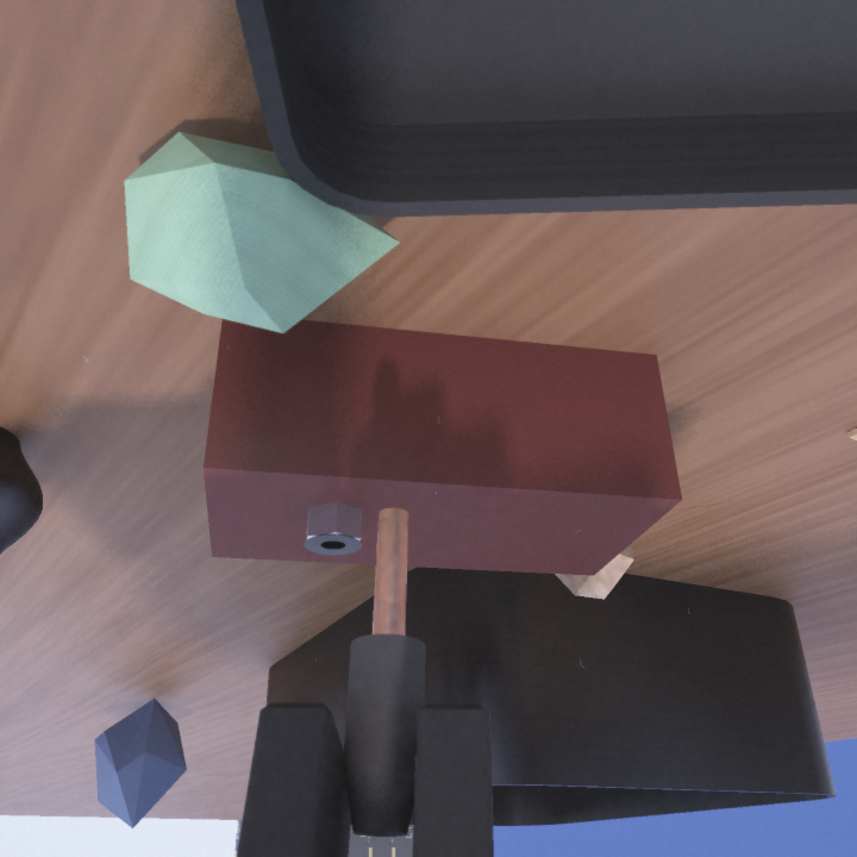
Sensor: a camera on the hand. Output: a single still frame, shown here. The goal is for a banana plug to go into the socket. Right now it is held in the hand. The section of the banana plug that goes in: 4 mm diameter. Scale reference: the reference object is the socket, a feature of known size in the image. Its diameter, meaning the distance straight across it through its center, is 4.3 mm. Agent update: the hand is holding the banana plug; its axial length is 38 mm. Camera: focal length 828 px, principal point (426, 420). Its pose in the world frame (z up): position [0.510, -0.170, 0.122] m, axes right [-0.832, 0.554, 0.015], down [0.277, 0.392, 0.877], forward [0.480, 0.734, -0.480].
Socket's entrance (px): (333, 545)
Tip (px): (393, 510)
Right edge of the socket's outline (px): (345, 545)
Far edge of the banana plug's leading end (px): (393, 515)
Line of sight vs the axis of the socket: 70 degrees
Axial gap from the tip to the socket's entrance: 8 mm
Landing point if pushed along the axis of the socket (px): (394, 457)
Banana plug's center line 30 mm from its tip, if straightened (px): (392, 753)
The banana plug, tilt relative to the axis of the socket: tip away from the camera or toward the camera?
Away
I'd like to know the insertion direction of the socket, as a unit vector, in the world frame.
[0.00, 0.00, -1.00]
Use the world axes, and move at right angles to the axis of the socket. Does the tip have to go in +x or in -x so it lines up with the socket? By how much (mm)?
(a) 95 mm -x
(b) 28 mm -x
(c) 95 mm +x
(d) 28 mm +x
d
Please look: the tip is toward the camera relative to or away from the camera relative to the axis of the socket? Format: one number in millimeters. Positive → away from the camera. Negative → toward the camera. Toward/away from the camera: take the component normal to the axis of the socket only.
-35
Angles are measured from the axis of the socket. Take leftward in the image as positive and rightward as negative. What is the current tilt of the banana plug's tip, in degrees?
-2°
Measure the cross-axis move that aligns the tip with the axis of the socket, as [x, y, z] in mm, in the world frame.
[28.5, 21.7, 0.0]
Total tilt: 4 degrees
